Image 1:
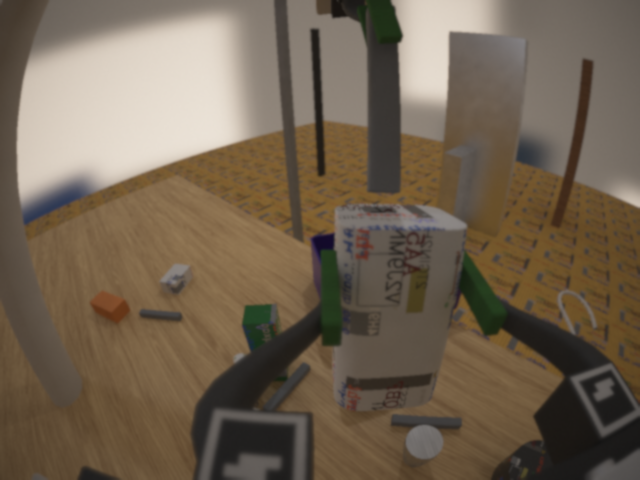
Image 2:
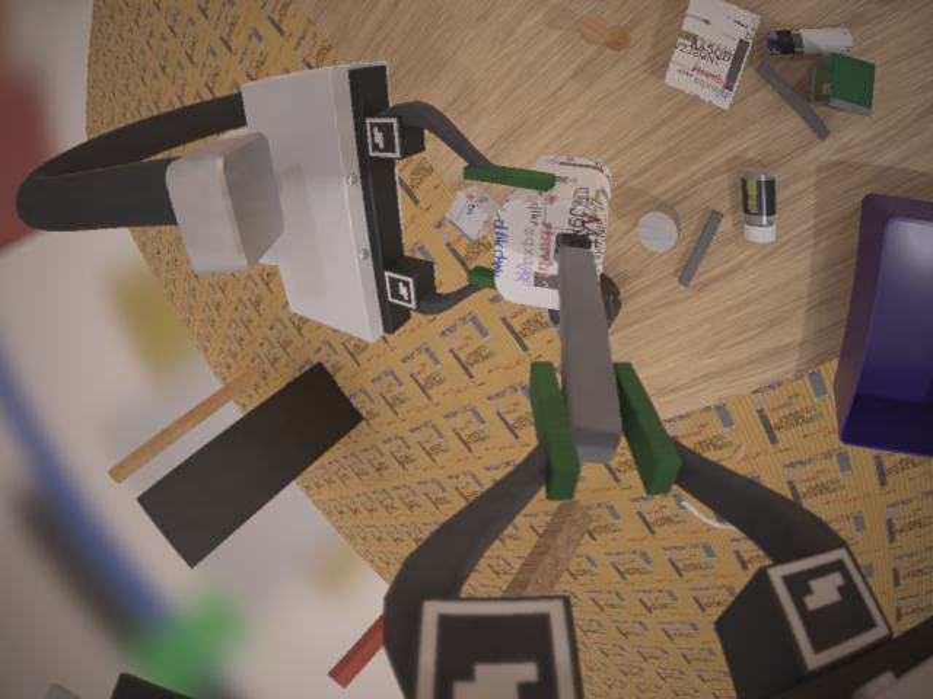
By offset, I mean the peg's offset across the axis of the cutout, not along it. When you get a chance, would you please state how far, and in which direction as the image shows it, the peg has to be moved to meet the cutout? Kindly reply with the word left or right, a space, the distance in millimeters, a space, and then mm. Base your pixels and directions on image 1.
left 1.2 mm

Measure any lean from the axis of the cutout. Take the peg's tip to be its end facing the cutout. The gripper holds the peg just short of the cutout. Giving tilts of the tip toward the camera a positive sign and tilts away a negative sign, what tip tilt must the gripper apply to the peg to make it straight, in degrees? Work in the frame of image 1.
-9.6°

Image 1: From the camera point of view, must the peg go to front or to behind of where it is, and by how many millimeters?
To front, 2.0 mm
